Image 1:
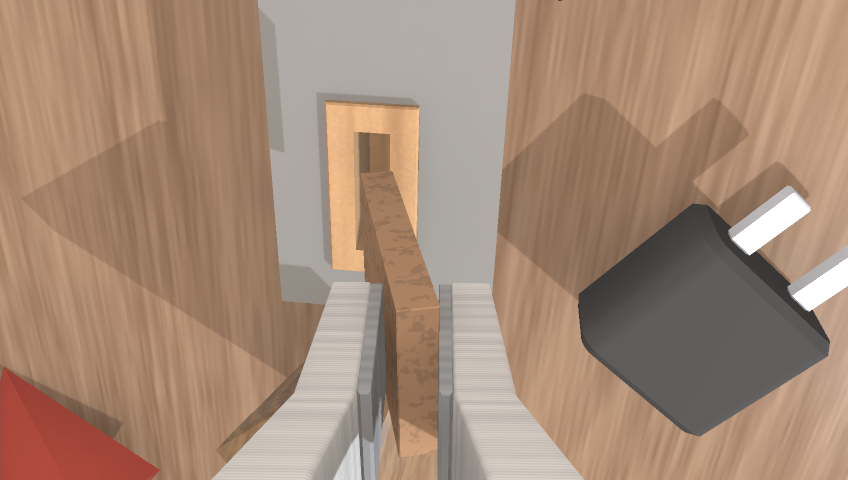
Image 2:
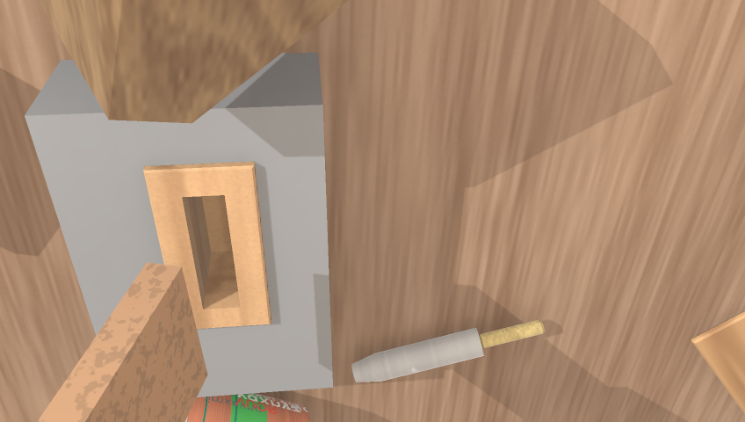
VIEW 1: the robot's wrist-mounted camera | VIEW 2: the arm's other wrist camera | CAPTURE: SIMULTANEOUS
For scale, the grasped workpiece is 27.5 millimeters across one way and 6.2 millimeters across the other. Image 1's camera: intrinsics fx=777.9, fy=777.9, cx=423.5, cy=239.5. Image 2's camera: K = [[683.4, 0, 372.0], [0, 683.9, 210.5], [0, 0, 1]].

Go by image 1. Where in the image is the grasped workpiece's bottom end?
(378, 234)
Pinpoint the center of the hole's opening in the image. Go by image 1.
(372, 194)
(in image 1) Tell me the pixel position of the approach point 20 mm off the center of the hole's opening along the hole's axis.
(354, 238)
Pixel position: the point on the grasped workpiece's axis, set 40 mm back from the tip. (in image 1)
(409, 353)
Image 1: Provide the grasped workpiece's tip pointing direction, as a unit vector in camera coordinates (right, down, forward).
[-0.17, -0.47, 0.86]
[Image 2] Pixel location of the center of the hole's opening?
(213, 255)
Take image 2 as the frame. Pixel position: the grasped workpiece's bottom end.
(179, 321)
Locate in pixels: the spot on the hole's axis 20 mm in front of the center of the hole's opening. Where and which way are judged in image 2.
(203, 327)
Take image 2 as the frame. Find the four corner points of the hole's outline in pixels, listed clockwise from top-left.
(181, 197), (224, 195), (240, 307), (203, 309)
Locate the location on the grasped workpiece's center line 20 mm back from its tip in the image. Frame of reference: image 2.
(127, 413)
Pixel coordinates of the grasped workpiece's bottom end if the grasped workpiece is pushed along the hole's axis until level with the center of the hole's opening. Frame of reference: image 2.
(191, 257)
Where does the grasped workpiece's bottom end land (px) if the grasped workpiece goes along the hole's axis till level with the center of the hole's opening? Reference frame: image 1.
(391, 195)
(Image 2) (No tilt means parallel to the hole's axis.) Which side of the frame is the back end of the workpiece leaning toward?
Left
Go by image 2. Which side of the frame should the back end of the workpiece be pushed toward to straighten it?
Right
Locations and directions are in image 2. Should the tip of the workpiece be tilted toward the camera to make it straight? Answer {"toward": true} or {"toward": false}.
{"toward": false}
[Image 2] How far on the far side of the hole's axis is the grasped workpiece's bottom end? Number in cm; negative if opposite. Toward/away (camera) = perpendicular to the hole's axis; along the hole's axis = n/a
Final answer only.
0.1
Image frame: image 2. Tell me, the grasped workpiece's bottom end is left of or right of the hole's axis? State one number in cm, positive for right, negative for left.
-0.4
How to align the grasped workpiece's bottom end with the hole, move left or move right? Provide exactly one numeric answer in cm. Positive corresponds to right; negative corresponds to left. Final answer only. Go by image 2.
0.4
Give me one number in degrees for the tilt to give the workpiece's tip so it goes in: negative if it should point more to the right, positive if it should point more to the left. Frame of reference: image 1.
-15°
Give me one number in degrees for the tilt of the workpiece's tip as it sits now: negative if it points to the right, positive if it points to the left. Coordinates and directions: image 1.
+15°
